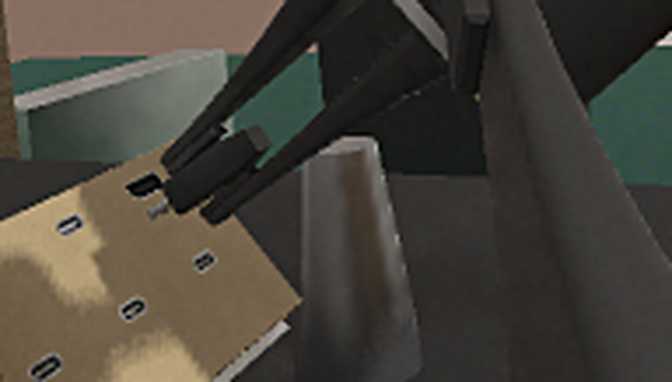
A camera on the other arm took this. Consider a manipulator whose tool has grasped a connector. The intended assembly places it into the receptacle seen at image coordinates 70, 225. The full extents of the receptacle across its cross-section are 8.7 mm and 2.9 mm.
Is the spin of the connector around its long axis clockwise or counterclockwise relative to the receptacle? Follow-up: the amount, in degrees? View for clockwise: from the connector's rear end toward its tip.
Can't tell exactly from this view: somewhere between 31° clockwise and 6° counterclockwise. I'd look again from closer, or from another side.
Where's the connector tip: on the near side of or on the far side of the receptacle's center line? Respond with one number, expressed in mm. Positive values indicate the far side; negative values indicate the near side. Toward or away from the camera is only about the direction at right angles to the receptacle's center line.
-6
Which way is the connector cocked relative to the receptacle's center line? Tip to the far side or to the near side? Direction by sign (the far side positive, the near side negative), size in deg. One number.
-5
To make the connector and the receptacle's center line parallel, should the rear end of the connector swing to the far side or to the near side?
near side
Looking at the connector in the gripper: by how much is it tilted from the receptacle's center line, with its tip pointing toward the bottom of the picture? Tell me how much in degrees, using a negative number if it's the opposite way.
-7
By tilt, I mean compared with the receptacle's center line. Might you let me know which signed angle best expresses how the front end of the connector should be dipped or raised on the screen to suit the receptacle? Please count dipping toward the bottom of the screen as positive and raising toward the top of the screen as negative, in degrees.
+7°
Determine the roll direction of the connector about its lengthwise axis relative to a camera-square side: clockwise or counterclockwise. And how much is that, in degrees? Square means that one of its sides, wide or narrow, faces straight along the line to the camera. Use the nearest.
Hard to tell from this view: probably between 36° clockwise and 1° counterclockwise. I'd look again from closer, or from another side.
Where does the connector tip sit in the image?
(156, 212)
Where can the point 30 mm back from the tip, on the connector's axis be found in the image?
(257, 138)
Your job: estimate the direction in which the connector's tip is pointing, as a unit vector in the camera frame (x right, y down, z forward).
[-0.75, 0.60, 0.28]
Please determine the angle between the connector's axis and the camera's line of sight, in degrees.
61°
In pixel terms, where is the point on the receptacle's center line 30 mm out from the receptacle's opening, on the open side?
(148, 145)
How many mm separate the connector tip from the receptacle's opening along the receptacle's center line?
24 mm
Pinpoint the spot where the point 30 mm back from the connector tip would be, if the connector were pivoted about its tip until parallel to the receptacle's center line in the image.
(242, 128)
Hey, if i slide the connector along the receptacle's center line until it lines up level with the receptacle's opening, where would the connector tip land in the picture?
(93, 274)
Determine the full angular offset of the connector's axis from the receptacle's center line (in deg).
9°
